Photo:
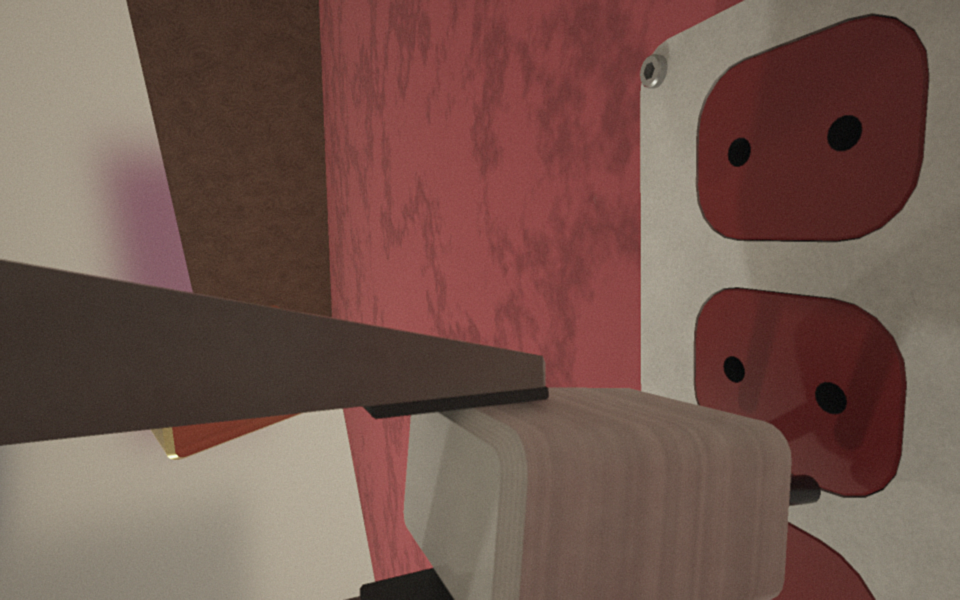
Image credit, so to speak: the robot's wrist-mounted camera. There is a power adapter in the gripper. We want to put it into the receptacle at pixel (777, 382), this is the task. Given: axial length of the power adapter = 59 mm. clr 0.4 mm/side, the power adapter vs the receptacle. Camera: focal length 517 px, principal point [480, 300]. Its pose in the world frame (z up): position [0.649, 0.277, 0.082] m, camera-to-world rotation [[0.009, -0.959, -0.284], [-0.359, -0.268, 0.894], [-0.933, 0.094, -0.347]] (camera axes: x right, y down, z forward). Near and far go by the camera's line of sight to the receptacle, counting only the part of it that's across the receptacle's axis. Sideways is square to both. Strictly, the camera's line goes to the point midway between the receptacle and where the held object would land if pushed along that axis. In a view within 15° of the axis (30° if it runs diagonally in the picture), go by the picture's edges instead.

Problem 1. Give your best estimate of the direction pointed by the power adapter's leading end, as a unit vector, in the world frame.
[-0.18, 0.01, -0.98]
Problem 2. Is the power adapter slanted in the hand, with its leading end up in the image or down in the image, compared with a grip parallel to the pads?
down
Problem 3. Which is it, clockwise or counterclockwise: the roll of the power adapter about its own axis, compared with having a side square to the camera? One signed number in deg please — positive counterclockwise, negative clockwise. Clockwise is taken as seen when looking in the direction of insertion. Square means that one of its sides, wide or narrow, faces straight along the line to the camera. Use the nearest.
-20.7
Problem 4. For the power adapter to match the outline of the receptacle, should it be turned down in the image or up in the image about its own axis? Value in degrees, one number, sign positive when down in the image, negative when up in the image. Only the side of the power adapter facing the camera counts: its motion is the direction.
6.2
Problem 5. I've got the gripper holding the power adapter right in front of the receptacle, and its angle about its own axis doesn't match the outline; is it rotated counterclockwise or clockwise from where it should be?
It's rotated 6.2° counterclockwise from where it should be.
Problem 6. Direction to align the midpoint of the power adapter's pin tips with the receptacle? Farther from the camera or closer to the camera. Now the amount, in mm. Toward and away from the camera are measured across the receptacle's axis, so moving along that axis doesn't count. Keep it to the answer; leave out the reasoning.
closer, 7 mm
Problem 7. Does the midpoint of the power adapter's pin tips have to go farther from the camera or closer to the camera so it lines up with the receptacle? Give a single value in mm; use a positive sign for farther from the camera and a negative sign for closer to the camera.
-7
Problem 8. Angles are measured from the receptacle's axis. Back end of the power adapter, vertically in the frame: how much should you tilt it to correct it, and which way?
7.7°, down
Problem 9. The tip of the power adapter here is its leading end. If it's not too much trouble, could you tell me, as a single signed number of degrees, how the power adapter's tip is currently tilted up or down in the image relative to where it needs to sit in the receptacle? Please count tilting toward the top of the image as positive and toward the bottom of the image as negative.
-7.7°
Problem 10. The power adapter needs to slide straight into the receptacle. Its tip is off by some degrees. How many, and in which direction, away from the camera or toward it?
7.1 degrees, away from the camera.
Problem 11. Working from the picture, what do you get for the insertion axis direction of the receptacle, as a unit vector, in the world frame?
[0.00, 0.00, -1.00]
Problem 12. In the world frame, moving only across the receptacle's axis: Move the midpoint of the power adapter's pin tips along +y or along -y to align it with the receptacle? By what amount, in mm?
+y, 3 mm
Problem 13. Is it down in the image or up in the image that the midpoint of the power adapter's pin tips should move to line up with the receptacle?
up
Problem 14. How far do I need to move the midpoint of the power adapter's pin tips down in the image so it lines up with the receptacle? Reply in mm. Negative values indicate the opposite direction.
-13
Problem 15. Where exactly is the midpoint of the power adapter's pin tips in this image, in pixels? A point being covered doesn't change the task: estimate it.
[755, 470]
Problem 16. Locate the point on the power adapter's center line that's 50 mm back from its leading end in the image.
[500, 489]
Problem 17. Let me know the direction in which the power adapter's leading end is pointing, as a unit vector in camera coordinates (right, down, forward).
[0.91, 0.08, 0.40]
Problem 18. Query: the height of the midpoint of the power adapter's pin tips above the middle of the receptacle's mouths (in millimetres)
5 mm
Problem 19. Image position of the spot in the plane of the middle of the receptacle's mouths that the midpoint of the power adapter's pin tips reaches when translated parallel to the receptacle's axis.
[778, 463]
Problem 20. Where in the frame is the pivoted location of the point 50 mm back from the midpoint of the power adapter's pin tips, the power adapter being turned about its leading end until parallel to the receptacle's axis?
[492, 543]
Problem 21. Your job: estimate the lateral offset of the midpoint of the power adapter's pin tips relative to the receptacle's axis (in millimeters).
15 mm
